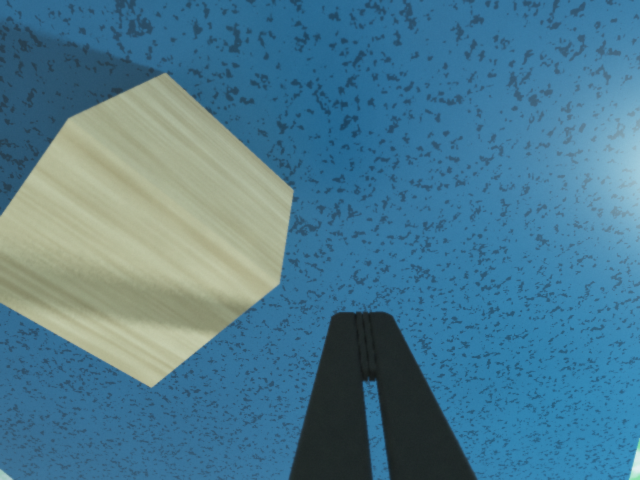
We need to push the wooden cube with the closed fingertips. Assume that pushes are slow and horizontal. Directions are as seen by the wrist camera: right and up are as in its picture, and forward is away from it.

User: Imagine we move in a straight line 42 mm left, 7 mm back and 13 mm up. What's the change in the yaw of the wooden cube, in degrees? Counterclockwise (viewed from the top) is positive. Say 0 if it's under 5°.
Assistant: 0

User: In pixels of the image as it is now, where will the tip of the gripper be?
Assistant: [202, 273]

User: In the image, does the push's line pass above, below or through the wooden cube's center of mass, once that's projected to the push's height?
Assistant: Through it
